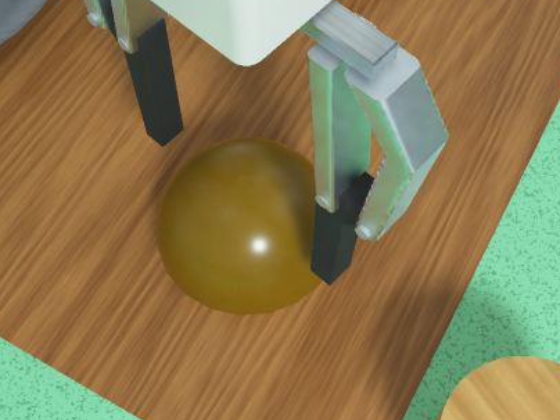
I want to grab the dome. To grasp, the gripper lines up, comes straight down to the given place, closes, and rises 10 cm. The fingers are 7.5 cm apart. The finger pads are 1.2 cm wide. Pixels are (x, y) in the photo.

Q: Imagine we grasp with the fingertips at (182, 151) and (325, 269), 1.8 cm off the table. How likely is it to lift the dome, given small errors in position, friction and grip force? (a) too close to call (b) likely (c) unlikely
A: a
